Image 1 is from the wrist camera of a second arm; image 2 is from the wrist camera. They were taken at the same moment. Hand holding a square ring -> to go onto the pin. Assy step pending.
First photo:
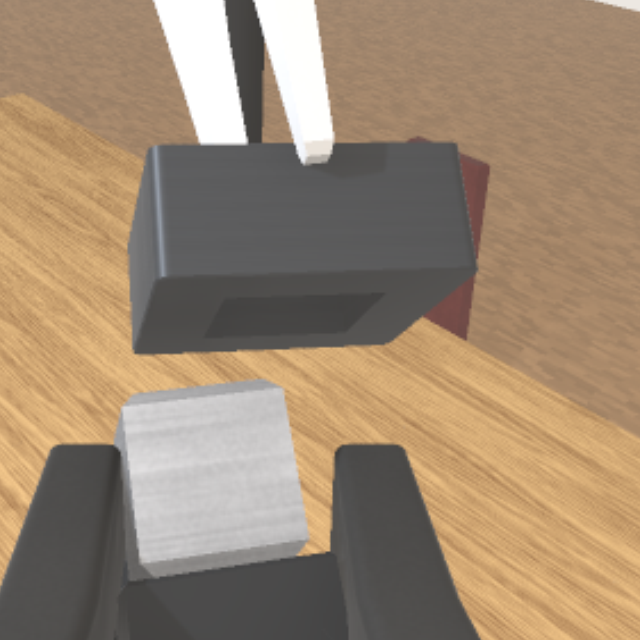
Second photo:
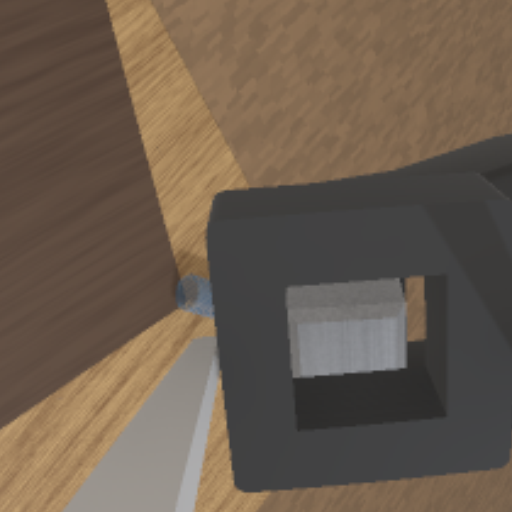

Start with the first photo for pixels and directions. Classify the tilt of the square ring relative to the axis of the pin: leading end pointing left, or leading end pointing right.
Left
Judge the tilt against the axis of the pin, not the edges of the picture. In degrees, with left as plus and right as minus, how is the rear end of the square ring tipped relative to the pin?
-4°
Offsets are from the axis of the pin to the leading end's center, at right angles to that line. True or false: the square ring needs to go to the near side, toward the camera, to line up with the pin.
True
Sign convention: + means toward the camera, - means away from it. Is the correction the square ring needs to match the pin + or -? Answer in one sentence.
The correction is +.
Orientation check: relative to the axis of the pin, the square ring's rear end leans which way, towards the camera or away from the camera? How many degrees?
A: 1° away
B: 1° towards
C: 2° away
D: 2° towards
D
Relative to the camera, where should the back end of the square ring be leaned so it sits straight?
Away from the camera
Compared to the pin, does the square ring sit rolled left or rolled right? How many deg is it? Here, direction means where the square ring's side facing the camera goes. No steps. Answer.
0°
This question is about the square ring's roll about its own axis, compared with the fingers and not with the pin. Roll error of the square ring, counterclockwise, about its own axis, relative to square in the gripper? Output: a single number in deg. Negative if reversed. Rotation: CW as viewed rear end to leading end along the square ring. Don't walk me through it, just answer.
0
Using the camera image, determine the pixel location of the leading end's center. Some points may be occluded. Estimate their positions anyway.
[289, 316]
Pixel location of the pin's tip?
[191, 401]
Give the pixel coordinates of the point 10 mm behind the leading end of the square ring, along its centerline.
[283, 252]
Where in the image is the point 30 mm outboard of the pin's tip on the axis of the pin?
[164, 208]
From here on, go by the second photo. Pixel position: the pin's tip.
[348, 364]
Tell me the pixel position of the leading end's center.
[356, 309]
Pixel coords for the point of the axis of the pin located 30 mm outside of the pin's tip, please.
[357, 459]
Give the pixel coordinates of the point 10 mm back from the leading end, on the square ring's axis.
[363, 333]
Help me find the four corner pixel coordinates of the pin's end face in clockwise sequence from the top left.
[297, 323], [395, 318], [397, 402], [303, 407]
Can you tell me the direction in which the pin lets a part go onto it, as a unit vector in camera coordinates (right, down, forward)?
[0.01, -0.41, 0.91]
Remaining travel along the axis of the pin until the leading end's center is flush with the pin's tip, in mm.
10 mm
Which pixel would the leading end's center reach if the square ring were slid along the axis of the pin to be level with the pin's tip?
[353, 283]
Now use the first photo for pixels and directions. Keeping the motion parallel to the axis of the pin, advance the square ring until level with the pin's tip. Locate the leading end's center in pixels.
[302, 386]
